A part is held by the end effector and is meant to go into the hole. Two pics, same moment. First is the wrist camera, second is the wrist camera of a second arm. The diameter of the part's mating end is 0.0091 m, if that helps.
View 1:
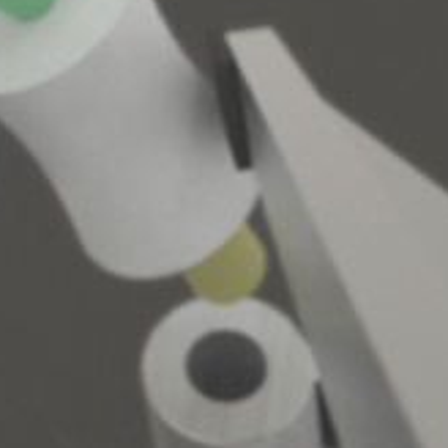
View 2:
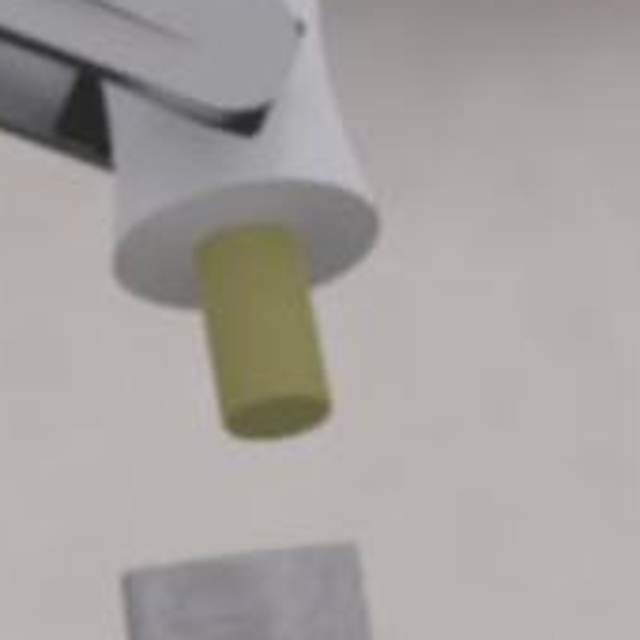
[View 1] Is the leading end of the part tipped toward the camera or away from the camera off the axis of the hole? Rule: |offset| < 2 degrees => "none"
none
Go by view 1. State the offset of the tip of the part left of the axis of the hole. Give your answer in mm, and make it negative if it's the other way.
-2
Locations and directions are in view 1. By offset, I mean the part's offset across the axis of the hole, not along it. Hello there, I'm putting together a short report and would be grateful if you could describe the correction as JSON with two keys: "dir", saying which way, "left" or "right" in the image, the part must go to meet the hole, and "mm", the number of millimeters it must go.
{"dir": "left", "mm": 2}
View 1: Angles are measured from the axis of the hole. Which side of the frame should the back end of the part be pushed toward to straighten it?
Right
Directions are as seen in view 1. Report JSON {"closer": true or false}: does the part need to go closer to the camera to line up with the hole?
{"closer": true}
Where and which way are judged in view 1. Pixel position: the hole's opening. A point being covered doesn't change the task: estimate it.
(226, 365)
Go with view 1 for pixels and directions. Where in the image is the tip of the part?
(230, 270)
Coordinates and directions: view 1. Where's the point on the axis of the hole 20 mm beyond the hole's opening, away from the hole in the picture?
(209, 248)
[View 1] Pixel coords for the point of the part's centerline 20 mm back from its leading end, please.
(149, 160)
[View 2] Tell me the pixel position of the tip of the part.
(277, 418)
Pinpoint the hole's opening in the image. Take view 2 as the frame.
(238, 555)
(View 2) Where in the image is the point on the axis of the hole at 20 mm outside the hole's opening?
(204, 310)
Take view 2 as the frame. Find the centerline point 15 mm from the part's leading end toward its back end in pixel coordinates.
(247, 255)
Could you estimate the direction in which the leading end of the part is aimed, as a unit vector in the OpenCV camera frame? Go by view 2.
[0.11, 0.87, -0.48]
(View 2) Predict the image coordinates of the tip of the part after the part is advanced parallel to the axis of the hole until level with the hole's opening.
(296, 548)
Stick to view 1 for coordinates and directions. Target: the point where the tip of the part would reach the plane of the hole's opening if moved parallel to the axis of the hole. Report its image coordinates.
(238, 329)
